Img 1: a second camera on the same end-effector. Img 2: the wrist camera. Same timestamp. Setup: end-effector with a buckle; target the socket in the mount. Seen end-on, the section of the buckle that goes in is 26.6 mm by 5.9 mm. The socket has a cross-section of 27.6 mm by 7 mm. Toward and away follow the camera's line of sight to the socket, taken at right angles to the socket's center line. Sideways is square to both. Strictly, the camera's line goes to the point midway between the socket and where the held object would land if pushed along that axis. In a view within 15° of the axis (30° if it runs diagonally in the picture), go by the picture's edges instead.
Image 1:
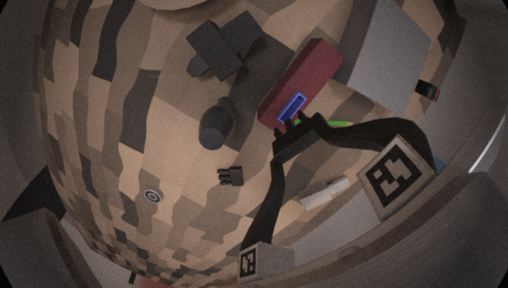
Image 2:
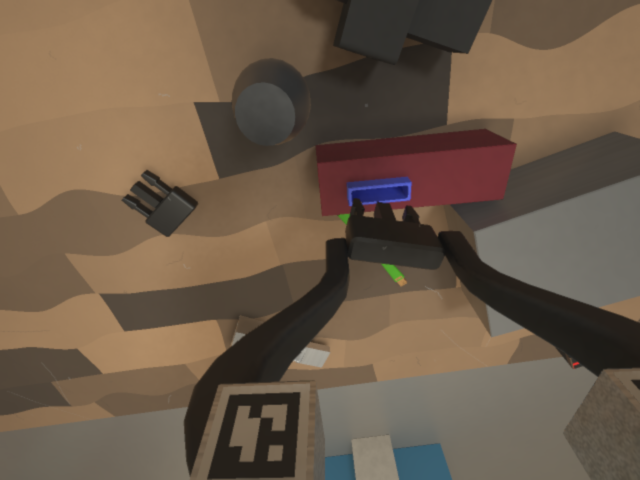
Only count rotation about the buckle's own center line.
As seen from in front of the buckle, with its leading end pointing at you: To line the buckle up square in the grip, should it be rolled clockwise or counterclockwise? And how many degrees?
13 degrees clockwise
